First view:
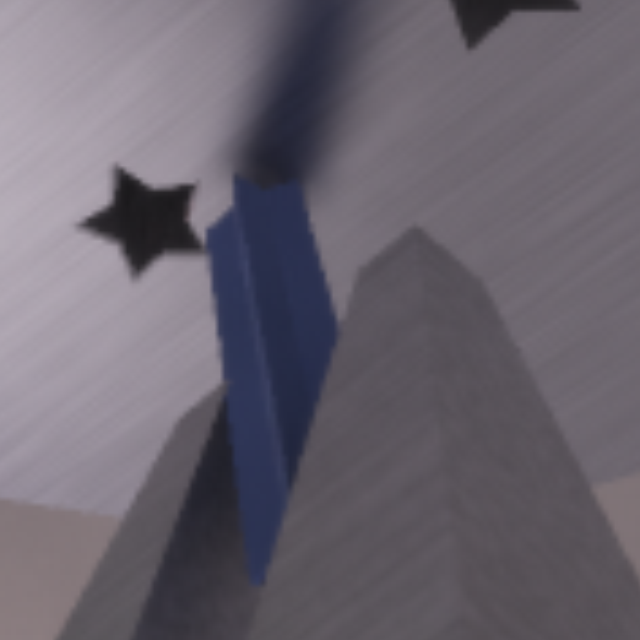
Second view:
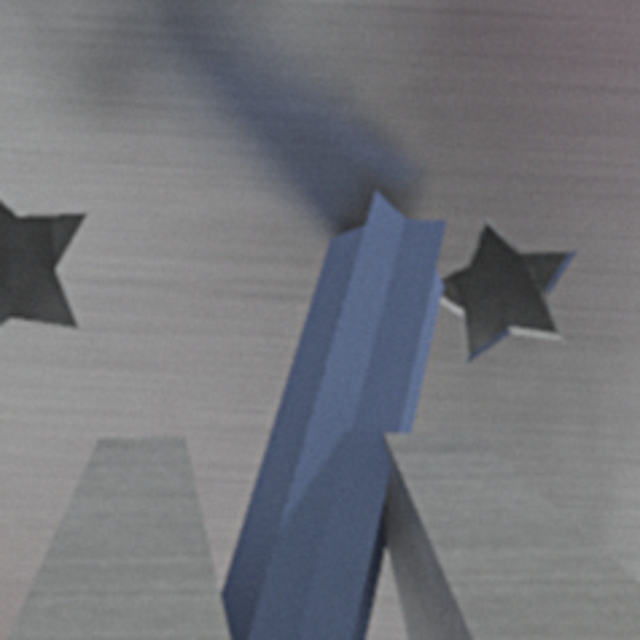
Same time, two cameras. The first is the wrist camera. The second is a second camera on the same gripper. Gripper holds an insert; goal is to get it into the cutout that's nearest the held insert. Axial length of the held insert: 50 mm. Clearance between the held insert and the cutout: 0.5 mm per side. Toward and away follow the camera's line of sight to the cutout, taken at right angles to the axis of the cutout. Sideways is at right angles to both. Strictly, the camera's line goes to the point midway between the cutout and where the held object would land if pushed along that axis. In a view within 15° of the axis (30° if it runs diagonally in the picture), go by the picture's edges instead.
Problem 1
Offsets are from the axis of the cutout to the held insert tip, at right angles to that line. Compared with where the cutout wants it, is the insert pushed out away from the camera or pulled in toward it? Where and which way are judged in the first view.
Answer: Pulled in
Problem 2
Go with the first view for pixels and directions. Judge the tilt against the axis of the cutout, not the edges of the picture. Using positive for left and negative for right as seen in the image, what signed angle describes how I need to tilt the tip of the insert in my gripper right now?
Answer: -6°
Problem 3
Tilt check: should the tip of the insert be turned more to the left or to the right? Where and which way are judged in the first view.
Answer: right
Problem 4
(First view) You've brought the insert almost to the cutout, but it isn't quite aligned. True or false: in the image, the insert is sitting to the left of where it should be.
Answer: False
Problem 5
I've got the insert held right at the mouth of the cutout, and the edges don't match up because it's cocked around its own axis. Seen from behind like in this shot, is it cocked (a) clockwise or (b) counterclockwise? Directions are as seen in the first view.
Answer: b
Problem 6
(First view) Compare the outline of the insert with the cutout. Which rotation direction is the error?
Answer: Counterclockwise
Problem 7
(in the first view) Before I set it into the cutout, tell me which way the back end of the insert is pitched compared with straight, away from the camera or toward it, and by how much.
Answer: Toward the camera by 16°
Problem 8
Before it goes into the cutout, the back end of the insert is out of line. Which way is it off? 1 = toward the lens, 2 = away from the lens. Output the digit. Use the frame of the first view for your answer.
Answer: 1
